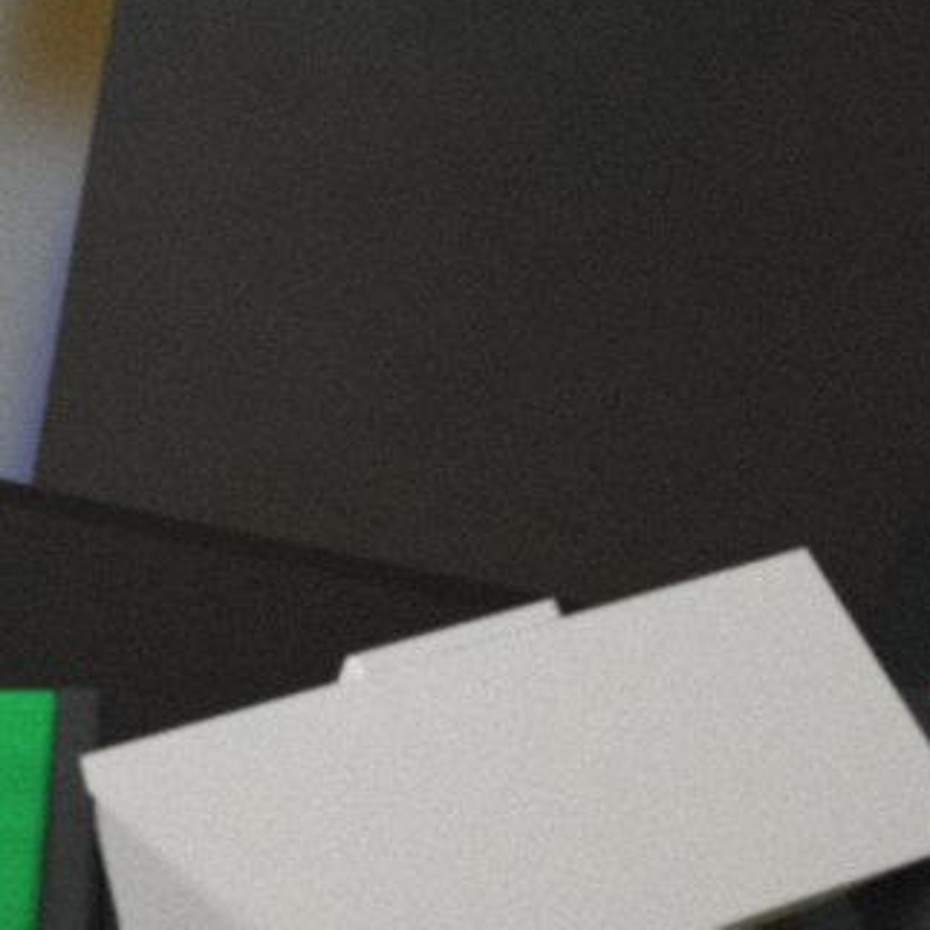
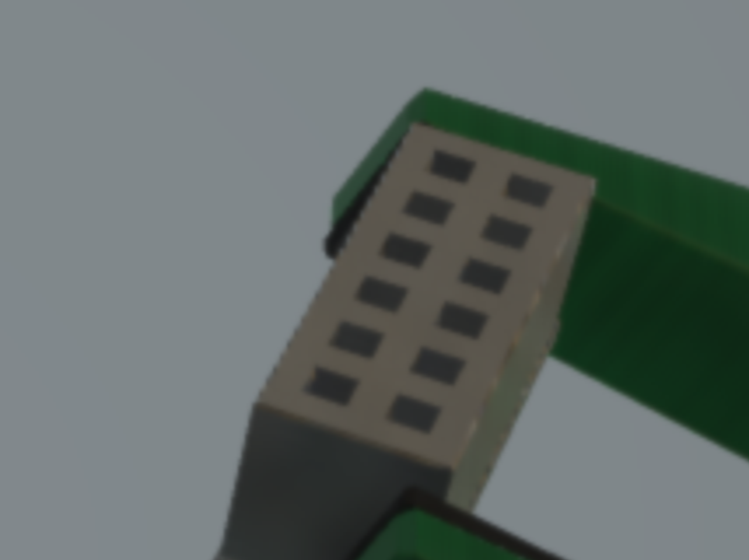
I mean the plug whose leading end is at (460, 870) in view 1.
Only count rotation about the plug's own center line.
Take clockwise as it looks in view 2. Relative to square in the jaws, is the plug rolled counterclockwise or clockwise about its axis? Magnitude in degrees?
clockwise, 16°

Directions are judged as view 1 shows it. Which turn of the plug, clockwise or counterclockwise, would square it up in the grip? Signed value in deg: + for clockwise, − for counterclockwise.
16

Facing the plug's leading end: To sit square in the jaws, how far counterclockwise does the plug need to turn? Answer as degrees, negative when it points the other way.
16

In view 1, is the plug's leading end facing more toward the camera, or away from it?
away

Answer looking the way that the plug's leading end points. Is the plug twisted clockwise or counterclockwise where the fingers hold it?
counterclockwise
